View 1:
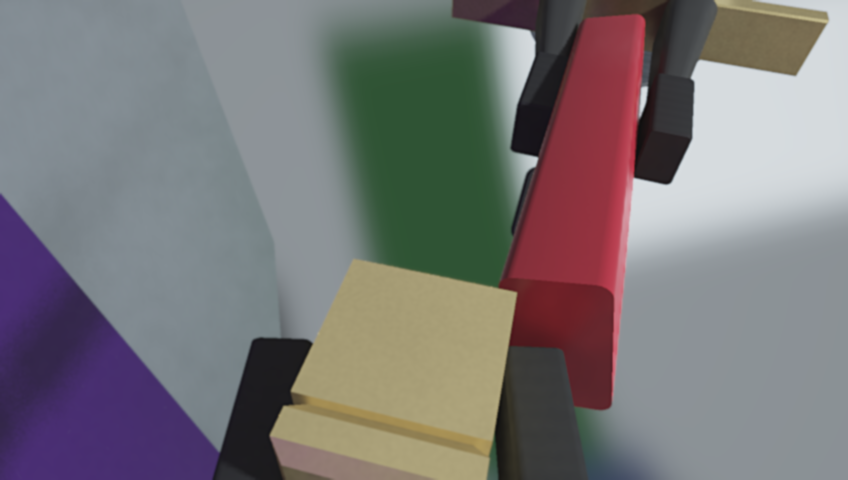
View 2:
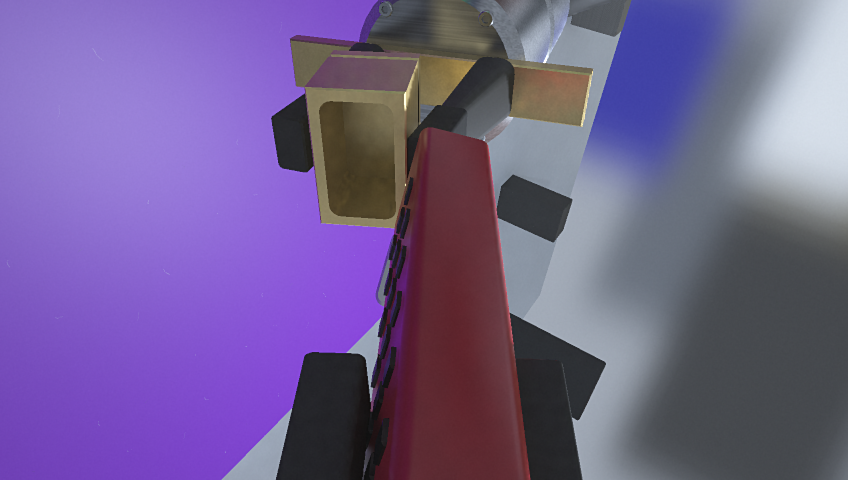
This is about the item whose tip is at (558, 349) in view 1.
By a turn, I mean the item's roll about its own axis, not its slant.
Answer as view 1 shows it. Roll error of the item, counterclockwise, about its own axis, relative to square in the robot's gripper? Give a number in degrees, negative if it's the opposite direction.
14
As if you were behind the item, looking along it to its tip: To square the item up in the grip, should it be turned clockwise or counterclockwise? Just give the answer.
counterclockwise
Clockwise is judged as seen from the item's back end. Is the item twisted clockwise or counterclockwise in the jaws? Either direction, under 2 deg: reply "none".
clockwise
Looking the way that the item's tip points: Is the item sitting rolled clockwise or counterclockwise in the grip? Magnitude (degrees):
clockwise, 14 deg
